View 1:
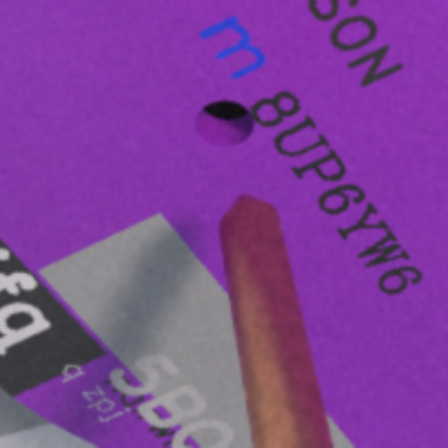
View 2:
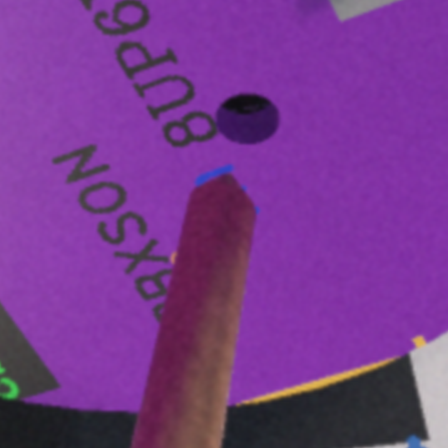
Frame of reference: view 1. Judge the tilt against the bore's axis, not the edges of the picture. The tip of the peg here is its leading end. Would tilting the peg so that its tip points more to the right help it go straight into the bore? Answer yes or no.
yes
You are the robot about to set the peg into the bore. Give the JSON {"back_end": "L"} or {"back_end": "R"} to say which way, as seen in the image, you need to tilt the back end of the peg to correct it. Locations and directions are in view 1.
{"back_end": "L"}
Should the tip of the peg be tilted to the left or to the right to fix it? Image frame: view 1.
The tip should be tilted to the right.
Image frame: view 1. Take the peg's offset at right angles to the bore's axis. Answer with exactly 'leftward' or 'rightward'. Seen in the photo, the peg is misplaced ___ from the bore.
rightward
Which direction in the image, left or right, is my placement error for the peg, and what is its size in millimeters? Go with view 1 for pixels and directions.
Right, 3.3 mm
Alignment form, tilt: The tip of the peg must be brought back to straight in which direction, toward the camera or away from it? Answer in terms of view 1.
The tip must be brought back 2.6° toward the camera.
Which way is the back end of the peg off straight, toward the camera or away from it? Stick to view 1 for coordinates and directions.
Toward the camera, by 2.6°.
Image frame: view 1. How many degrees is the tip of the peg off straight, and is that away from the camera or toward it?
2.6°, away from the camera
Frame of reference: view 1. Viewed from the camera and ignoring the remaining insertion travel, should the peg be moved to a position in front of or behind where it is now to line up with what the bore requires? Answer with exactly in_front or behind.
in_front
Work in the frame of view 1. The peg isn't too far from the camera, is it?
Yes, it is.
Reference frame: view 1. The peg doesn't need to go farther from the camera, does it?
No, it doesn't.
